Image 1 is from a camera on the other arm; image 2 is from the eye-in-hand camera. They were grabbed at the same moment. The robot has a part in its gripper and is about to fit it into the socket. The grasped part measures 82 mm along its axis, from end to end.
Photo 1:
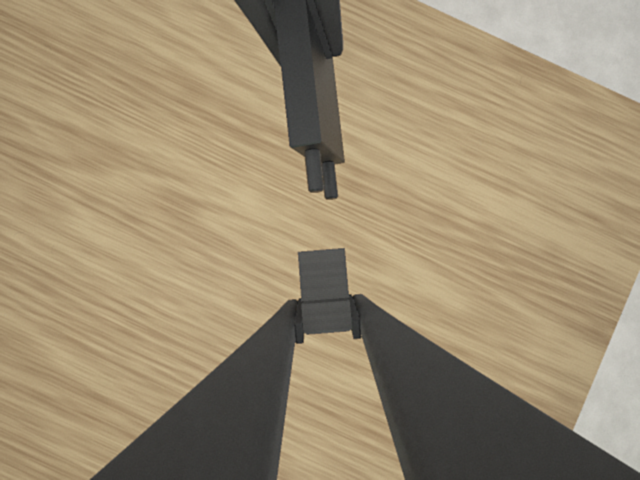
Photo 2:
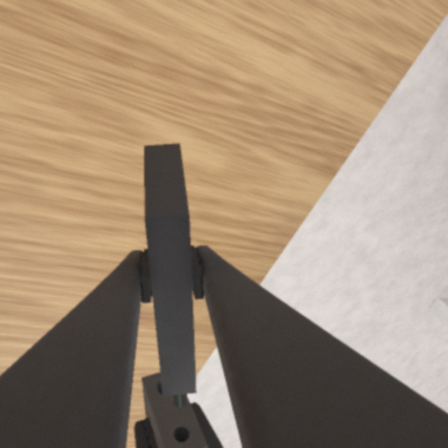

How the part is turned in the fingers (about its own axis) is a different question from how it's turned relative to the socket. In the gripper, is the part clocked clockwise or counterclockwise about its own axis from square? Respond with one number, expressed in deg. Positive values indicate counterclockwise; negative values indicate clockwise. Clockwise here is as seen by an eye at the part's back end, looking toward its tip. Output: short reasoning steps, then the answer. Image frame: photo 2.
Across its tip, its midline runs from [171, 374] to [185, 373]
Square in the fingers, that would run from [171, 374] to [185, 373]
So it's rolled about 0°
So: 0
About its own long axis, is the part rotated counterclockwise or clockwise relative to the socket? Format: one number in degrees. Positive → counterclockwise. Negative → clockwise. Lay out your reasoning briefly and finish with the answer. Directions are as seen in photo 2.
Across its tip, its midline runs from [171, 374] to [185, 373]
Matched to the socket, that would run from [171, 376] to [184, 371]
So it's rolled about 16° clockwise
So: -16
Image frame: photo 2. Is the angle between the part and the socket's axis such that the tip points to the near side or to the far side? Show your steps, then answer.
If it were straight, the part would be seen about 38° from end-on
It's seen about 34° from end-on
Its back end leans 38 - 34 = 4° to the near side, so its tip points to the far side
So: Far side
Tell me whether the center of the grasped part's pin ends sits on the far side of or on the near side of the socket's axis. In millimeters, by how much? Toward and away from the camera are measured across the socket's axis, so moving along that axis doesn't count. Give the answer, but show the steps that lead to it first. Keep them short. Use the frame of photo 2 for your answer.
Photo 2: tip at [178, 374], socket at [172, 409]
Photo 1: tip at [324, 195], socket at [321, 254]
Let g be the gap along the axis, d the offset away from photo 2's camera, and s the offset to the right in photo 2
s ≈ 2.7 mm
In photo 2 it looks 10.5 mm out along the axis: 0.56 g + 0.83 d - 0.01 s = 10.5
In photo 1 it looks 19.3 mm out along the axis: 1.0 g - 0.08 d + 0.02 s = 19.3
Solving: g = 19.2 mm, d = -0.3 mm
So: 0.3 mm to the near side
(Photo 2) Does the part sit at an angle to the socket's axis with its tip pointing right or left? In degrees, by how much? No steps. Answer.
1 deg right
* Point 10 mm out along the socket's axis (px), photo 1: [319, 224]
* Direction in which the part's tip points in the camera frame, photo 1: [0.11, 0.99, -0.07]
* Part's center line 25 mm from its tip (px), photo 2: [174, 325]
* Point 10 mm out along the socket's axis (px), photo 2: [171, 391]
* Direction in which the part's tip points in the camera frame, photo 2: [0.06, 0.84, 0.55]
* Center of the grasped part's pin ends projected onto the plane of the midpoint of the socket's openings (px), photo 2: [180, 409]
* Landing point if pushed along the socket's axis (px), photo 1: [329, 253]
